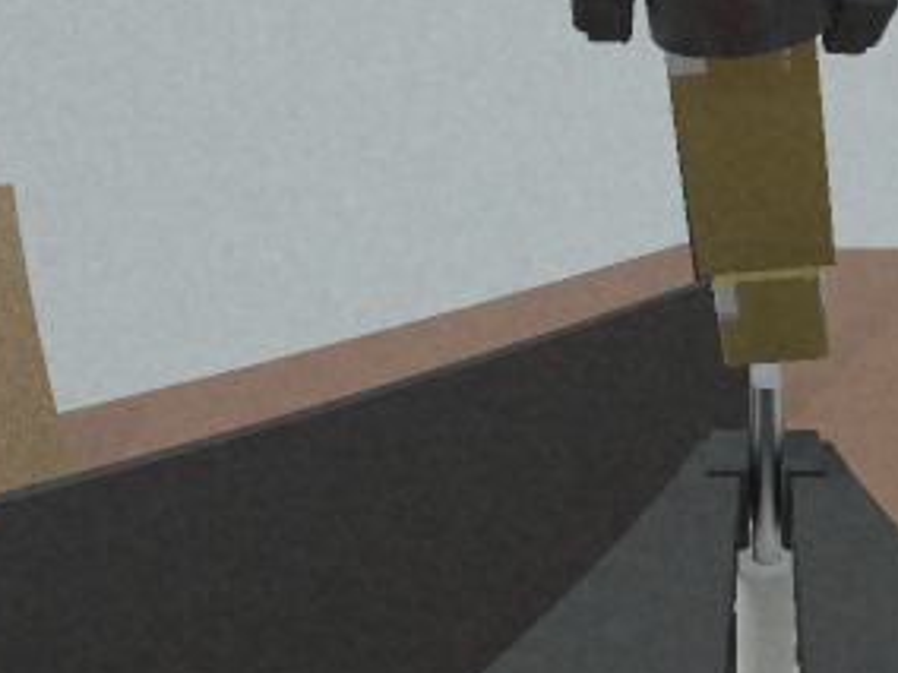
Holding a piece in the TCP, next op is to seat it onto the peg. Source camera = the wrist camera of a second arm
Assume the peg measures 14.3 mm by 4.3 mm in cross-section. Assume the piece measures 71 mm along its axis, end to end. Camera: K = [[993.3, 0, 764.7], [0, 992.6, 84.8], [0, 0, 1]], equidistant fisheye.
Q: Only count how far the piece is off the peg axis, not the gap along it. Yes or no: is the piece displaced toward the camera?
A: No
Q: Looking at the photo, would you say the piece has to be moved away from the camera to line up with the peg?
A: No
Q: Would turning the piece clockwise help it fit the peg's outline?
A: No.
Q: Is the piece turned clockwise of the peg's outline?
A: Yes.
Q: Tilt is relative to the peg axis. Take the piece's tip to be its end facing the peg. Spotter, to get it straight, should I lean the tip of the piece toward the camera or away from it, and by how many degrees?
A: Toward the camera, 19°
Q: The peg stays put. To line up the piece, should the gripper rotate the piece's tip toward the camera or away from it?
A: Rotate the tip 19° toward the camera.
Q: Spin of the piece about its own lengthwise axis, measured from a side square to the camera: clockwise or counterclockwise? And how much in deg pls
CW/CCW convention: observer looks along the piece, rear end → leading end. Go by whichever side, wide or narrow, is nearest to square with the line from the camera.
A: Clockwise, 4°
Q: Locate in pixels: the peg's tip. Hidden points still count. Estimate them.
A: (765, 373)
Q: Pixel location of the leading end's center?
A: (777, 315)
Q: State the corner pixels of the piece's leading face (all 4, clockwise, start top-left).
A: (731, 276), (823, 269), (830, 359), (724, 367)
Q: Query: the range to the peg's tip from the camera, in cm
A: 15.0 cm
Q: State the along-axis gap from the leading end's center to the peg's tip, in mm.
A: 8.1 mm
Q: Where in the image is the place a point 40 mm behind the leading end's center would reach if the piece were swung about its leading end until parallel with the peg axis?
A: (777, 49)
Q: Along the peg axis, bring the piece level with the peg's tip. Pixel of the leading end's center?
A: (777, 365)
